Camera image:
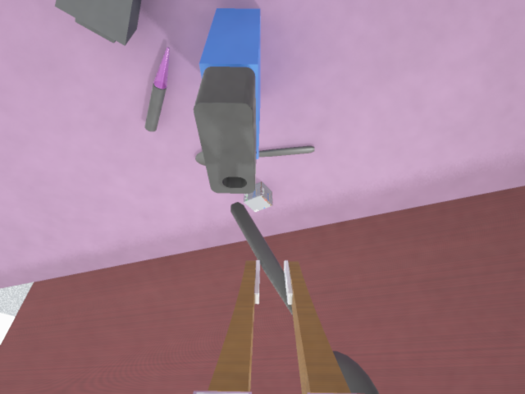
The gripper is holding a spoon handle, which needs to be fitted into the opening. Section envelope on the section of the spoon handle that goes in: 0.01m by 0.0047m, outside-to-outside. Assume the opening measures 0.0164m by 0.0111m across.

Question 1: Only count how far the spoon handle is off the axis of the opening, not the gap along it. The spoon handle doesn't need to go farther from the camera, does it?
No, it doesn't.
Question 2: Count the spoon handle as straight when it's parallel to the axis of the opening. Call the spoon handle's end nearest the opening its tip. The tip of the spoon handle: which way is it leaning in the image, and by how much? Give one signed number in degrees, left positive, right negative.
29.6°
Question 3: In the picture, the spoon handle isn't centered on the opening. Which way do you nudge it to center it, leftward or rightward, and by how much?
Leftward, 1.5 mm
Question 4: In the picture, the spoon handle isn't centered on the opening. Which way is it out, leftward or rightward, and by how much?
Rightward, 1.5 mm
